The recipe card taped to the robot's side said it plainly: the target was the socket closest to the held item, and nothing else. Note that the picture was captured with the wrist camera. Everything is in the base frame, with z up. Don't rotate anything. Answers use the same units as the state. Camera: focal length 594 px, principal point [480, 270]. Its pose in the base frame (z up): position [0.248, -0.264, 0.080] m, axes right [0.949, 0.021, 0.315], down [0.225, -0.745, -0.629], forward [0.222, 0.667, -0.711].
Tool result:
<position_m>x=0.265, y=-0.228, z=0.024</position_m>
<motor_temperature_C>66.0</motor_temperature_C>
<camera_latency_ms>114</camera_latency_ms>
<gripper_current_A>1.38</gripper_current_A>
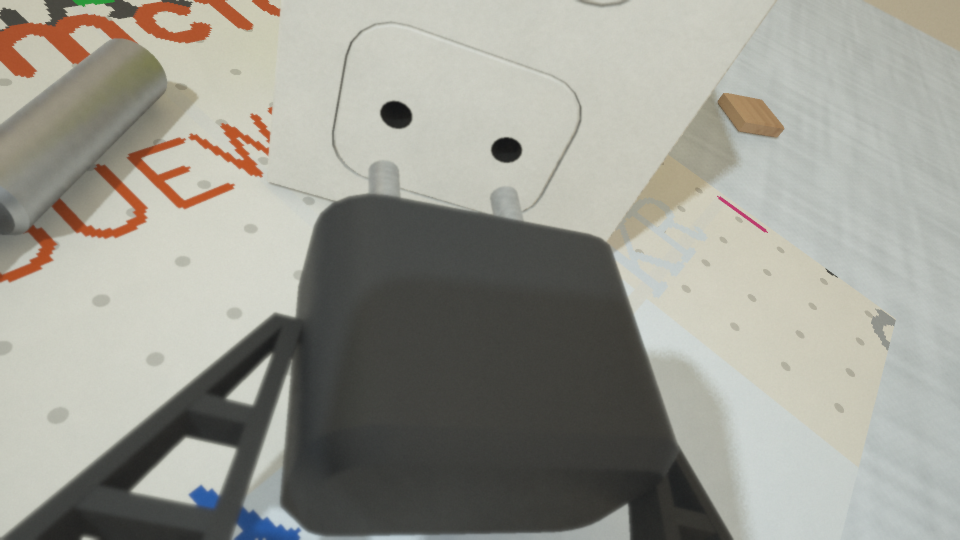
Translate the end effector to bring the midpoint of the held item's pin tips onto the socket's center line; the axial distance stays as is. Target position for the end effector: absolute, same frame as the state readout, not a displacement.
x=0.265, y=-0.228, z=0.024
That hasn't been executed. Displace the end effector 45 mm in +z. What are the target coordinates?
x=0.265, y=-0.228, z=0.069
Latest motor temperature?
66.0 C
